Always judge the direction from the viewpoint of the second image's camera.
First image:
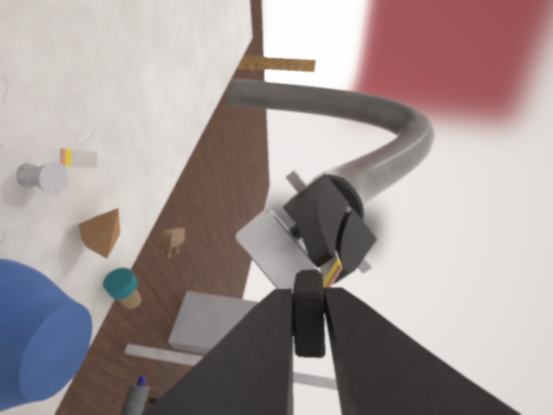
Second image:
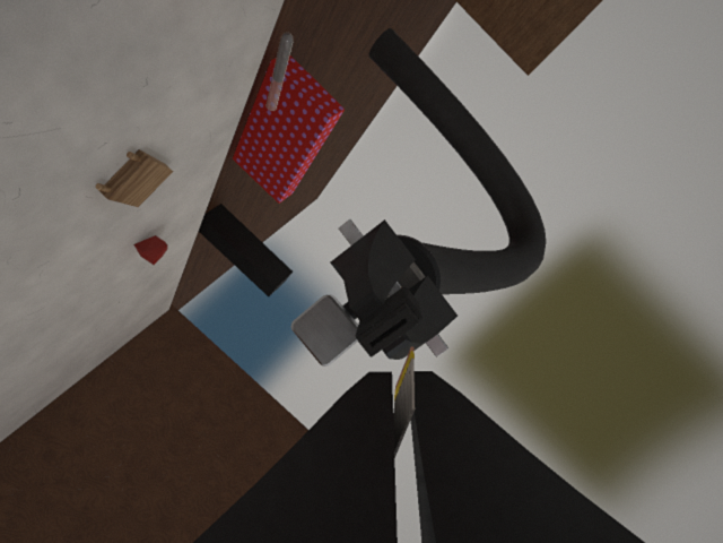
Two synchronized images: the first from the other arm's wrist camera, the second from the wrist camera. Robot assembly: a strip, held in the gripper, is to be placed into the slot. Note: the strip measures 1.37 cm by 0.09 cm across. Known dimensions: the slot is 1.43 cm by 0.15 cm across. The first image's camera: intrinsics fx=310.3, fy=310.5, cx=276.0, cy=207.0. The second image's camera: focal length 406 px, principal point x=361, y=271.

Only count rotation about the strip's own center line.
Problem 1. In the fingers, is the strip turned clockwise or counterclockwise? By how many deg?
clockwise, 22°
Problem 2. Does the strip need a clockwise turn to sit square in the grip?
no
